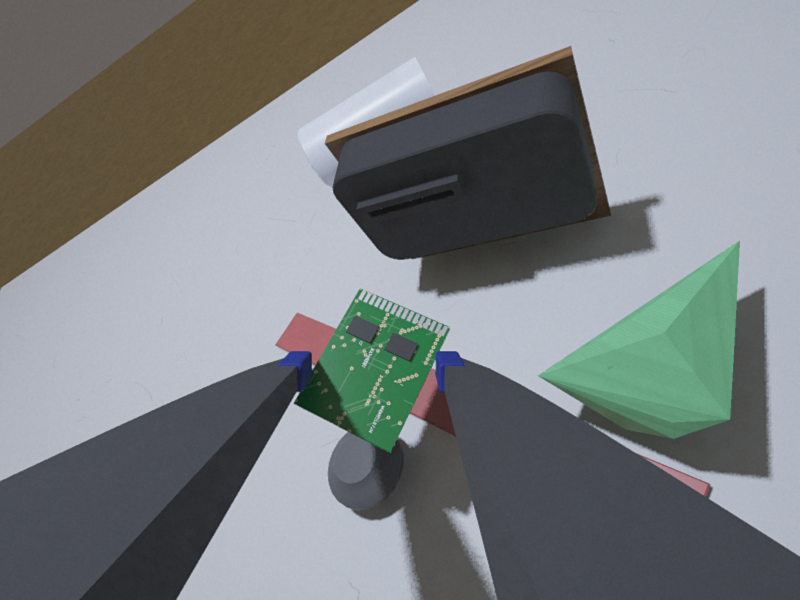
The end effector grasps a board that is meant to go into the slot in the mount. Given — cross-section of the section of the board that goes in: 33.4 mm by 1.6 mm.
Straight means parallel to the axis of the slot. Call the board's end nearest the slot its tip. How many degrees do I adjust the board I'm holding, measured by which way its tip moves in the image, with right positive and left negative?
-20°
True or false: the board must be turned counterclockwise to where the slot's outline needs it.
True
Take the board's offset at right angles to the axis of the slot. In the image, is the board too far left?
No
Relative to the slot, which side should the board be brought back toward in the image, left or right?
Left
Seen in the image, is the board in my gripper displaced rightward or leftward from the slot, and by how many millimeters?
Rightward, 3 mm
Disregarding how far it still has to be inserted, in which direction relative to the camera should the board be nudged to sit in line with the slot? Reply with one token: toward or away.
toward
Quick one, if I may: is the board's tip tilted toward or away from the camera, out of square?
Toward
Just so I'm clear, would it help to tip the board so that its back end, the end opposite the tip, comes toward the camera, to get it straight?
Yes
